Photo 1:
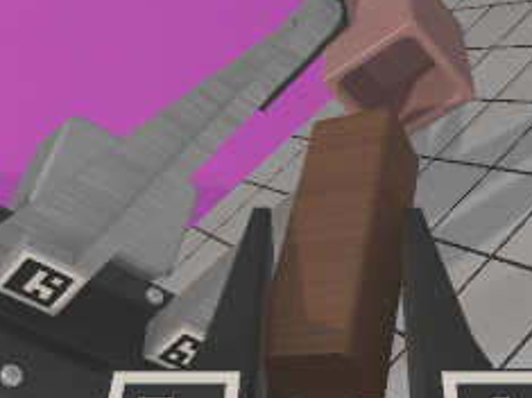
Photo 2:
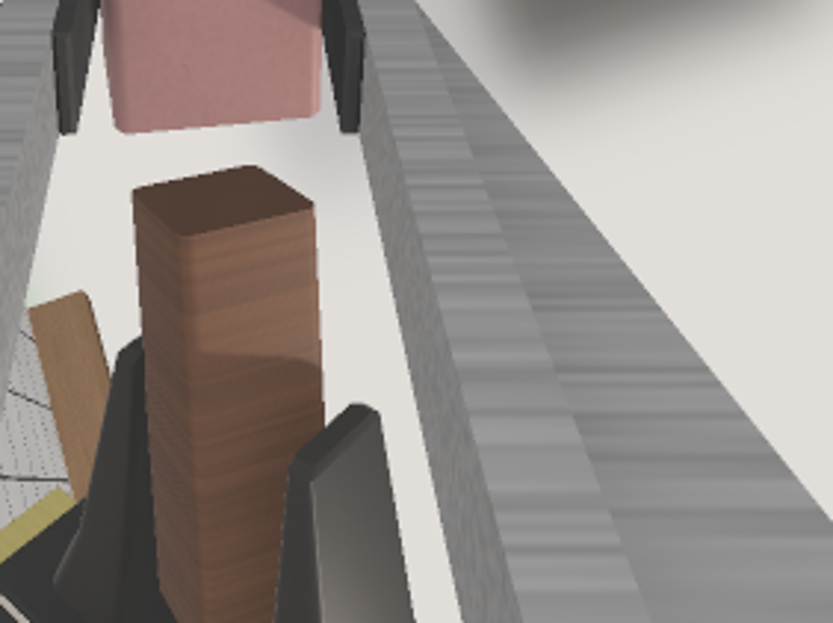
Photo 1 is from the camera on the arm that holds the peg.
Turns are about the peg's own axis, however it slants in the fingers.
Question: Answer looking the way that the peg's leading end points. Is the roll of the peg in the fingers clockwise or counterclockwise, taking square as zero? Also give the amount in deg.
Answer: 25° counterclockwise
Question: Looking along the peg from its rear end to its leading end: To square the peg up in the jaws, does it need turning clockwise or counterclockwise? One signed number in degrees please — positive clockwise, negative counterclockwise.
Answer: 25
